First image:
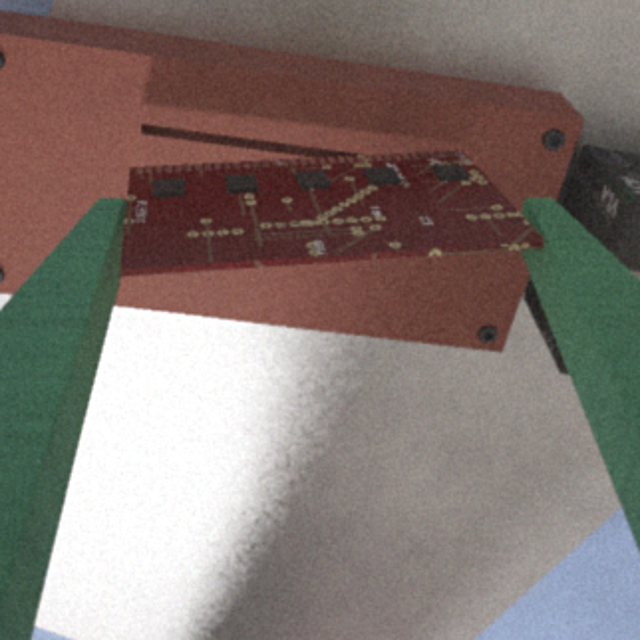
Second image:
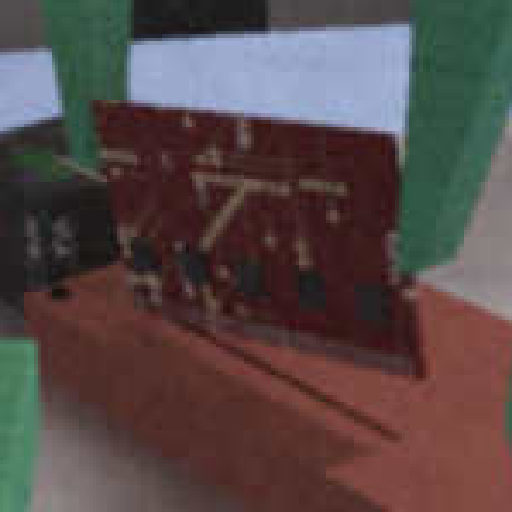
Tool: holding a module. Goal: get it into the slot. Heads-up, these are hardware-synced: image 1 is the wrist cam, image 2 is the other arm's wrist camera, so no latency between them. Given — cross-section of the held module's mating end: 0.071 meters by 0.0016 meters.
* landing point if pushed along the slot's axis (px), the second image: (270, 369)
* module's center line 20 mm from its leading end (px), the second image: (252, 241)
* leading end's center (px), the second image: (269, 342)
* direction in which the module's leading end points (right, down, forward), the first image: [-0.13, -0.41, 0.90]
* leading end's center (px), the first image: (299, 161)
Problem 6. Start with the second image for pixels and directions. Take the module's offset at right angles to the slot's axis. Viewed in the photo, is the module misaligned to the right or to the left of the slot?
Right
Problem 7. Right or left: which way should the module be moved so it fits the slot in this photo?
left
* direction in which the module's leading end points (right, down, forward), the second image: [0.17, 0.89, 0.43]
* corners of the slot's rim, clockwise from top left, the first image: (144, 124), (463, 168), (460, 177), (143, 134)
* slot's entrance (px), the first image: (305, 151)
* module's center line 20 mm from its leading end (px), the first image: (315, 199)
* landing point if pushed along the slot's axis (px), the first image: (298, 150)
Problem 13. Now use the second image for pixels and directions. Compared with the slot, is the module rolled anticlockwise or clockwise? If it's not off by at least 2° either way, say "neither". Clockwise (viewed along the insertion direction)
anticlockwise
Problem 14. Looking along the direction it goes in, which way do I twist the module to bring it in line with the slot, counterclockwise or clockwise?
Twist it 9.0° clockwise.
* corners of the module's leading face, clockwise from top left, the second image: (138, 312), (143, 309), (421, 376), (415, 380)
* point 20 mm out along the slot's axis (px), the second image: (260, 268)
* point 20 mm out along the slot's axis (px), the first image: (310, 193)
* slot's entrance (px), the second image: (264, 366)
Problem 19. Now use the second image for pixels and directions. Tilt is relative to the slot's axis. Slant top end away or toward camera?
toward
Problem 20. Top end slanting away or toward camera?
away
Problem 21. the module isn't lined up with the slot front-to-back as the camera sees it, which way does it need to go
back, away from the camera
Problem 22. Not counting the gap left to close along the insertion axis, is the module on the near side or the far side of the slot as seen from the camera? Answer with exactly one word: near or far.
near
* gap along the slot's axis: 5.7 mm
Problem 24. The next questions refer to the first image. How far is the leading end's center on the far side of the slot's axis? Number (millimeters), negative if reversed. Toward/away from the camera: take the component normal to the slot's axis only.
-0.4
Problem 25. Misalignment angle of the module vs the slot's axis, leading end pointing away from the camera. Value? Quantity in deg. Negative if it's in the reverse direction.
2.8
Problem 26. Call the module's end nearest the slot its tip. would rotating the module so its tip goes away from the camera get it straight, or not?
no
